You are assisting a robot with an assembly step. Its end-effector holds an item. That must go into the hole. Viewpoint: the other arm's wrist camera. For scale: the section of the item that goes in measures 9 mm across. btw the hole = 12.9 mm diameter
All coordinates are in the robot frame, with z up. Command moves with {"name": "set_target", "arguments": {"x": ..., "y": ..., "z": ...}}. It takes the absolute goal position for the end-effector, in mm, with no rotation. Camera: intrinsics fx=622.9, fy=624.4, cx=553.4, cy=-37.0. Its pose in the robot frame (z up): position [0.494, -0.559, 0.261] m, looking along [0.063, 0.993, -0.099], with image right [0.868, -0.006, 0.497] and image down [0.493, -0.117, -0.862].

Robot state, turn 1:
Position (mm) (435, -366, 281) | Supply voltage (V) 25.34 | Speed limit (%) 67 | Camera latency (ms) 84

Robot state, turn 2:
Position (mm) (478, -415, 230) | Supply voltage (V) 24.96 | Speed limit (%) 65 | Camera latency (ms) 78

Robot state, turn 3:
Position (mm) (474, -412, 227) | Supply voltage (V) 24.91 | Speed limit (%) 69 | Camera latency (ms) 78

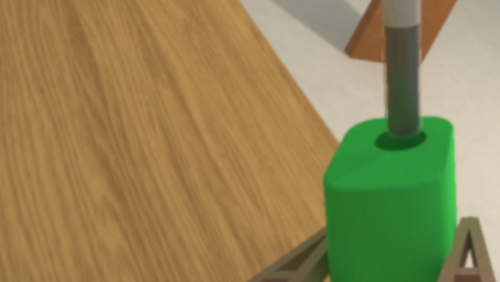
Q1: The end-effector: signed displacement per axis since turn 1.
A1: (39, -46, -54)
